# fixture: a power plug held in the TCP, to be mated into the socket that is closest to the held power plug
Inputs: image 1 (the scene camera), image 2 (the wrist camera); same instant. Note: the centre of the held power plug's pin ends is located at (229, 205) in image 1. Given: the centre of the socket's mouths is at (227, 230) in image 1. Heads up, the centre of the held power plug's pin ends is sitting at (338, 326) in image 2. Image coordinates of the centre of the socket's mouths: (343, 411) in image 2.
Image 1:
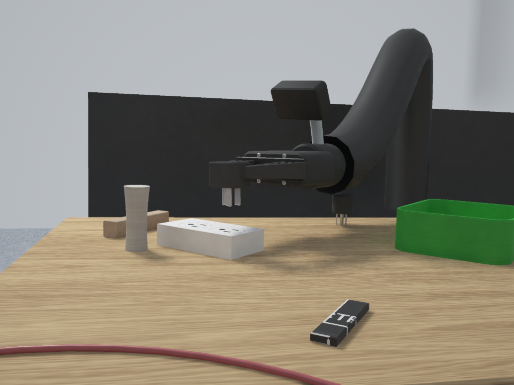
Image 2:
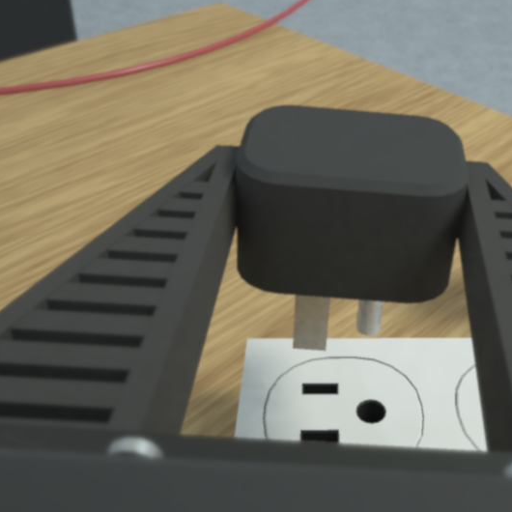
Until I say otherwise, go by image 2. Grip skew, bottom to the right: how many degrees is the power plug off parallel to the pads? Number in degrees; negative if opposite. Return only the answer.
-1

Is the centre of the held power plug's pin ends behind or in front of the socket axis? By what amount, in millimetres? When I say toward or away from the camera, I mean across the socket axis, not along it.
0 mm
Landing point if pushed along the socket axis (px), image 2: (335, 412)
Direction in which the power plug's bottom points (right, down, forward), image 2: [-0.09, 0.86, 0.51]

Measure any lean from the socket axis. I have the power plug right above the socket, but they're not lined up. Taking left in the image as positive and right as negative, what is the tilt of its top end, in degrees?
-2°

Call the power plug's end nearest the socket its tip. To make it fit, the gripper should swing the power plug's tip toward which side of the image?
Right
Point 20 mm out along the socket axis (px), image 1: (227, 209)
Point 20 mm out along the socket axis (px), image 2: (346, 343)

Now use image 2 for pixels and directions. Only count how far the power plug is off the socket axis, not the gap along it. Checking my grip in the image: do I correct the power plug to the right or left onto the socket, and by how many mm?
Right, 2 mm
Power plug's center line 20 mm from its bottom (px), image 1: (229, 184)
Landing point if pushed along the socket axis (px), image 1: (228, 230)

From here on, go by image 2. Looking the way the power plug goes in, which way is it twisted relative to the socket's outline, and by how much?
Clockwise, 4°

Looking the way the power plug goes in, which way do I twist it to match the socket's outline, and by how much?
Counterclockwise, 4°
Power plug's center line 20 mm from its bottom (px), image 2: (345, 246)
